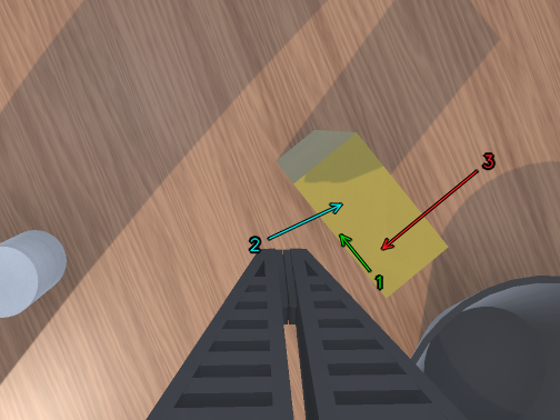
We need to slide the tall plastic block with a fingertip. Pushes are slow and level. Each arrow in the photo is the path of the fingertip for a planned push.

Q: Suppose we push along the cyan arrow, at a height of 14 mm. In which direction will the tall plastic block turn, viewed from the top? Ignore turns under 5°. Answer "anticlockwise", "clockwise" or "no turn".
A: anticlockwise
